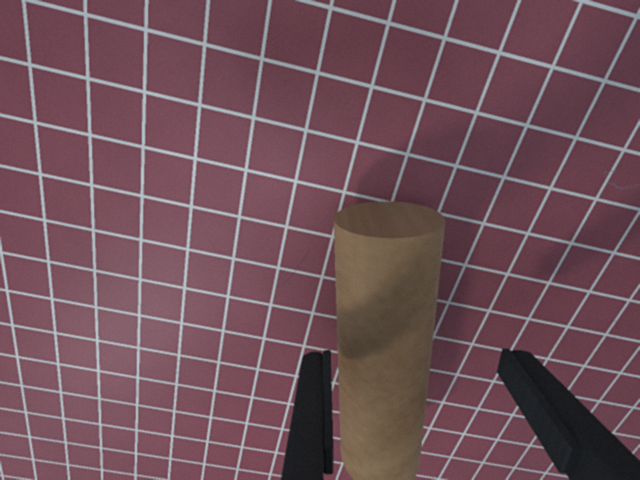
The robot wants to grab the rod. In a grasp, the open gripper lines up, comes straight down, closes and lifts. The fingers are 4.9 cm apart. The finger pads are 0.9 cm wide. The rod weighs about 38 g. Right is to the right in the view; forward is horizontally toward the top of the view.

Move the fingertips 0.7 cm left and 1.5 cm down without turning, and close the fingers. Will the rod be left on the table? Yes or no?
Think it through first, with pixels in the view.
Open fingertips: (308, 327) and (455, 325)
Their height above the table: 0.9 cm
Way in: clear.
The fingers overlap it by 2.1 cm from their tips.
Width at the pads: 2.9 cm
Once gripped, the pads press on it head-on.
Weight: about 38 g
Center of mass: (383, 353), 0.6 cm horizontally from the middle of where it's gripped
The pads can hold that.
Answer: No
